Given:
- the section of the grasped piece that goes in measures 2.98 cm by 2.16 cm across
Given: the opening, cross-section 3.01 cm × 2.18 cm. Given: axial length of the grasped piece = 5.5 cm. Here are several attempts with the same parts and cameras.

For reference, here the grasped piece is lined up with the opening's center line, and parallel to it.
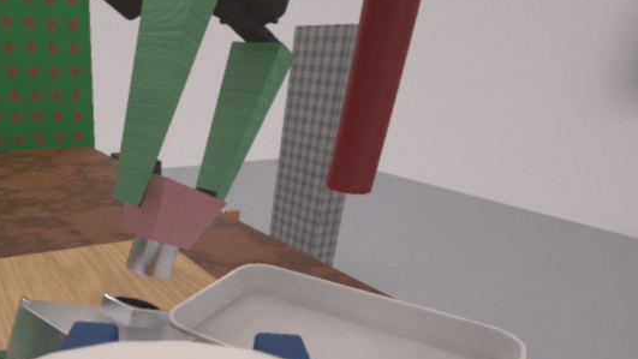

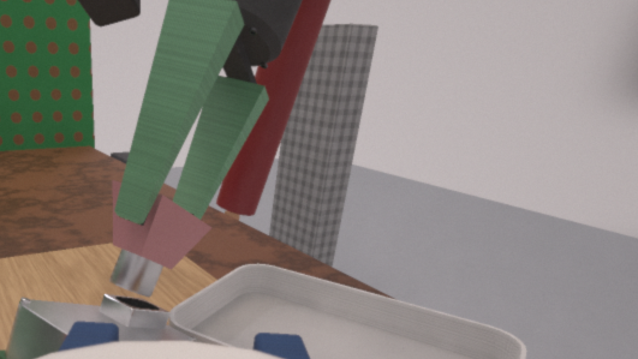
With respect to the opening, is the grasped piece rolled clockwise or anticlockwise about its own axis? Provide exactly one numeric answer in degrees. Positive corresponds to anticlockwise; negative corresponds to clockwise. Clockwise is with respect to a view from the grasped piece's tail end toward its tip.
+4.9
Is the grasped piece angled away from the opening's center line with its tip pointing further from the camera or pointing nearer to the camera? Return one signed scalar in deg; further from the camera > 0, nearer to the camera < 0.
-6.1
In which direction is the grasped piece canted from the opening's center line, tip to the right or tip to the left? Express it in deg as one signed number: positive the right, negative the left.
-4.8
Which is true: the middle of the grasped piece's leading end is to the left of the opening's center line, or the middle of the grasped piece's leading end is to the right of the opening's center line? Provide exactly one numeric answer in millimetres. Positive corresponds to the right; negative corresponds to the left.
-7.0
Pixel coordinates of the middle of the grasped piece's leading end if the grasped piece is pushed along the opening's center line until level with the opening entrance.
[126, 300]
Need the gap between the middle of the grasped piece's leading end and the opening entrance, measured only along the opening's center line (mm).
6.9 mm

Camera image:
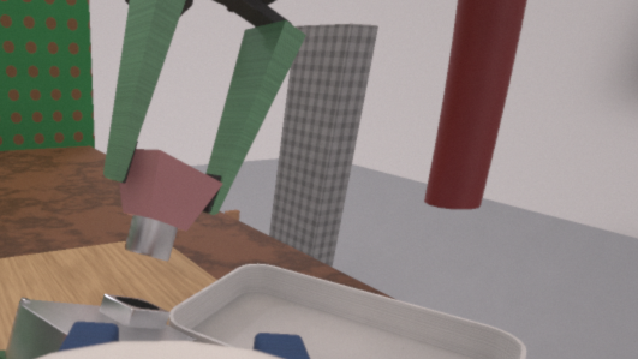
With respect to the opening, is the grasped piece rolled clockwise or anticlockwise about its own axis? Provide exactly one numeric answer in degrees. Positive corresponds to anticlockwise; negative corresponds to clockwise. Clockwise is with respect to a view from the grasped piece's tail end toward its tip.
-2.6
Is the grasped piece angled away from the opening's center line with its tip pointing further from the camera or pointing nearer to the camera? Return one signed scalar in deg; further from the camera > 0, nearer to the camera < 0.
-5.7
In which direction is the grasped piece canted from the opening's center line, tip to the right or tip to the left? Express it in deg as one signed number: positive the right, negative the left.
+2.7
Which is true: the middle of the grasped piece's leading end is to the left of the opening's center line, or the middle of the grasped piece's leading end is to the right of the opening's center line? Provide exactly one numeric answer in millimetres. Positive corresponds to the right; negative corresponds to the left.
-3.6
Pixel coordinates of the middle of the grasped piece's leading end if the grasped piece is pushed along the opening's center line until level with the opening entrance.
[132, 301]
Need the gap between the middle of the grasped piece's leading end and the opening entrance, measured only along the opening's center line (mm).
29.2 mm

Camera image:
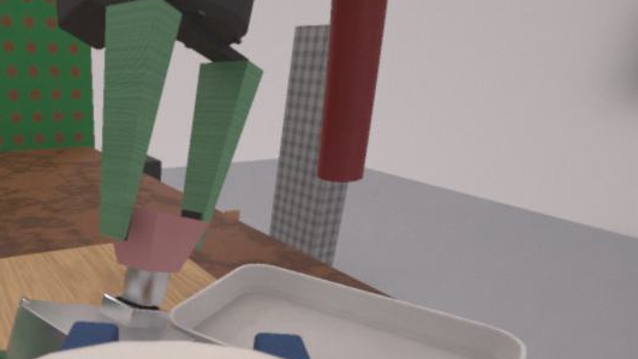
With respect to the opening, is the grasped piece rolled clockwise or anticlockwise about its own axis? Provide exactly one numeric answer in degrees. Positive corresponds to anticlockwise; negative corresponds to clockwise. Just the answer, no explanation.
+7.7
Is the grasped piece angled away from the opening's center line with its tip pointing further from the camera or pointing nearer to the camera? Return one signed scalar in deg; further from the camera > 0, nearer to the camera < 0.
+0.3
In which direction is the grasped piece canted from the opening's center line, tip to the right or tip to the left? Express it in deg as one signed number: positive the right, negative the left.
+6.6
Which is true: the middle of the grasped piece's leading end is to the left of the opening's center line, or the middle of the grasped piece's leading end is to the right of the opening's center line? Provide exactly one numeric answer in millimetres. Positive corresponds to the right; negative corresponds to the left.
+2.4
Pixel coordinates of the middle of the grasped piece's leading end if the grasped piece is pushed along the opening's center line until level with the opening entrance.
[141, 303]
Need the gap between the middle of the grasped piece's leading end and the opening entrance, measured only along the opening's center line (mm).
1.6 mm

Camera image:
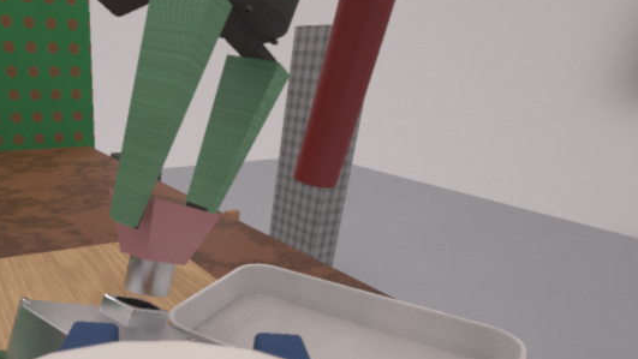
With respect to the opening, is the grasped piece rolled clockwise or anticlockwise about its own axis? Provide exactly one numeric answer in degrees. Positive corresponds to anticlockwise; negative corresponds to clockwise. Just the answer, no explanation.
-1.6
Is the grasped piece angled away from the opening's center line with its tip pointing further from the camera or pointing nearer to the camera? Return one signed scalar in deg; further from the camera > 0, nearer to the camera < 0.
+0.5
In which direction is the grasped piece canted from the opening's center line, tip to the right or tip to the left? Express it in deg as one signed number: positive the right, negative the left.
+4.3
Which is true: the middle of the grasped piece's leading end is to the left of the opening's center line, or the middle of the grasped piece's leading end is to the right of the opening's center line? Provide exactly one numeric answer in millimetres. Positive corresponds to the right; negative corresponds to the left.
+2.4
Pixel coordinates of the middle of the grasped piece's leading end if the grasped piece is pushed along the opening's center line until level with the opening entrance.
[141, 304]
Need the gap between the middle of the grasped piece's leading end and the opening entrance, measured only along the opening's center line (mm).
8.3 mm

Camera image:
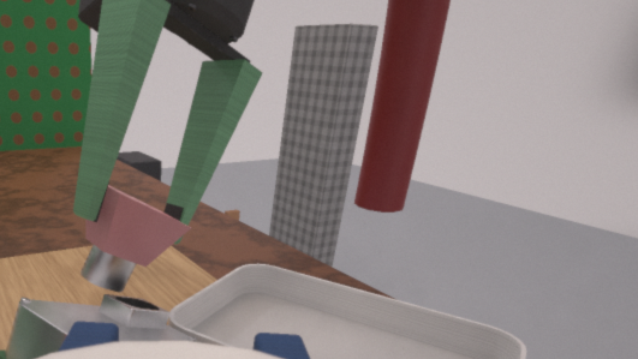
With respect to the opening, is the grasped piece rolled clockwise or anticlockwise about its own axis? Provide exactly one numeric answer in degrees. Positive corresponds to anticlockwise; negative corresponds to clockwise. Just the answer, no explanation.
-7.6
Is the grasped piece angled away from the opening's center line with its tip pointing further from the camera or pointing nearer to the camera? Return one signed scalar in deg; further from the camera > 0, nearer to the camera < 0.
+2.2
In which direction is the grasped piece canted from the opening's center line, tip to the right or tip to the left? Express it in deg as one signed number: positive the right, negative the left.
-8.9
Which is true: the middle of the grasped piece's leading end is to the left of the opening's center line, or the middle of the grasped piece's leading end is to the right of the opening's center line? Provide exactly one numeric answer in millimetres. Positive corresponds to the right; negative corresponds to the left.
-24.8
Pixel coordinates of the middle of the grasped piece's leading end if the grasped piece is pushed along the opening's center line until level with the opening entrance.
[99, 289]
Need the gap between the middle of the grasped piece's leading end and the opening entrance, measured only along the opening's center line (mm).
4.3 mm

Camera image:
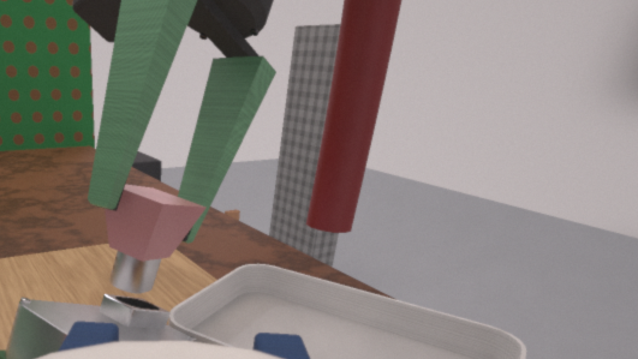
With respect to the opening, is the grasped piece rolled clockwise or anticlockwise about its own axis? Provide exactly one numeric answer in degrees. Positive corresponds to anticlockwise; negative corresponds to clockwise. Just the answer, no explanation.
+16.8
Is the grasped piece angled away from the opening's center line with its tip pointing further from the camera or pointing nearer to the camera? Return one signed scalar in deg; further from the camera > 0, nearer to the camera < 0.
+7.6
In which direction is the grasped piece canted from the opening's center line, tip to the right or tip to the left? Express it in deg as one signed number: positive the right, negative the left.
+0.8
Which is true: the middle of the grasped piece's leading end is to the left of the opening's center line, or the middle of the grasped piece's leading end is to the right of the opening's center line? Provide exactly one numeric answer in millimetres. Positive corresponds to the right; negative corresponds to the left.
-7.2
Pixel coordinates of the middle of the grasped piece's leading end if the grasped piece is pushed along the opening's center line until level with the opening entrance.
[125, 302]
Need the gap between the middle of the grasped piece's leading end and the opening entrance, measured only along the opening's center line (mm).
10.3 mm

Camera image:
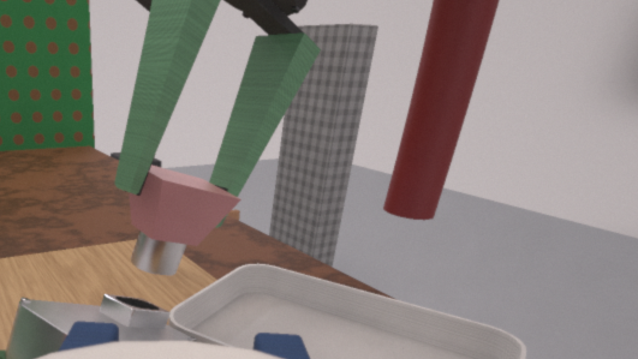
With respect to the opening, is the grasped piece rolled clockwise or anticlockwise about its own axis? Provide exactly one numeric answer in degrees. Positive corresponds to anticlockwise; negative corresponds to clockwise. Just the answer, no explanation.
-8.8
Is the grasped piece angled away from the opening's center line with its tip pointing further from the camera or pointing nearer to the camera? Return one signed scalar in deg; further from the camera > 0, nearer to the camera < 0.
+11.6
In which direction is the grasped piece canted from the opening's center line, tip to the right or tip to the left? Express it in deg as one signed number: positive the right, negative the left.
-2.0
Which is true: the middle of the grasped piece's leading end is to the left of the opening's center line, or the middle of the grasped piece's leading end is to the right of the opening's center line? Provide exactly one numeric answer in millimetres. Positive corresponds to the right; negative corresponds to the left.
+2.2
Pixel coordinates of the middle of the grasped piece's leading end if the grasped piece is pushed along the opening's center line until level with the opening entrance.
[141, 304]
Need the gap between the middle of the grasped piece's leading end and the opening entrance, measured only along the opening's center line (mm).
24.1 mm
